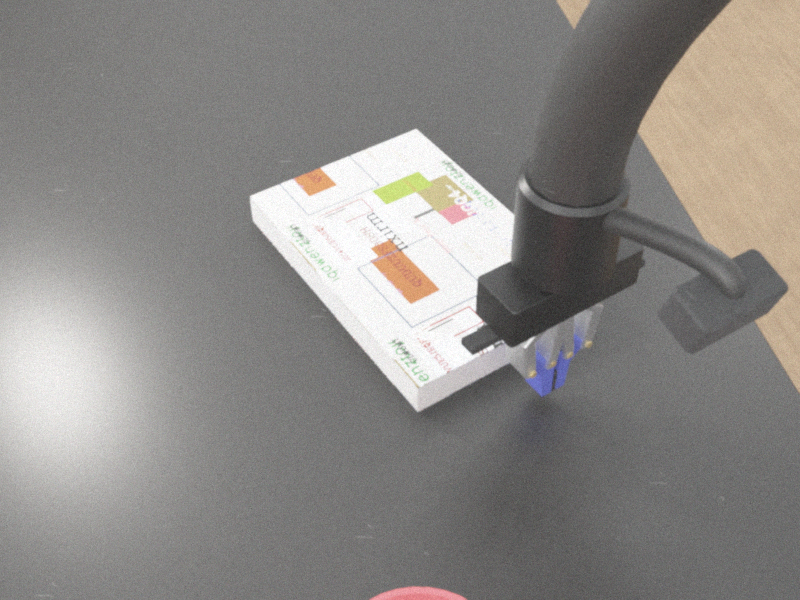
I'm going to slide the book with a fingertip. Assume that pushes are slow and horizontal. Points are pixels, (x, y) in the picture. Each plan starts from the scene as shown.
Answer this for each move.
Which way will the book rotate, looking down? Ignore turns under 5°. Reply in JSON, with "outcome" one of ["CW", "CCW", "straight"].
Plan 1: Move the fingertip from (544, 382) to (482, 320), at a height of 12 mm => {"outcome": "straight"}
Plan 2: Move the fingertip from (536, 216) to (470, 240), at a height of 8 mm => {"outcome": "straight"}
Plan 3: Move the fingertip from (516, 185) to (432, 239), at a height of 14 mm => {"outcome": "straight"}
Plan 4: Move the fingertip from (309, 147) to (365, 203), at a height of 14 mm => {"outcome": "straight"}
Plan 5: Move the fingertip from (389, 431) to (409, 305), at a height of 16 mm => {"outcome": "CCW"}
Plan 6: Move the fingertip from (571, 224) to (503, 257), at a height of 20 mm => {"outcome": "CW"}
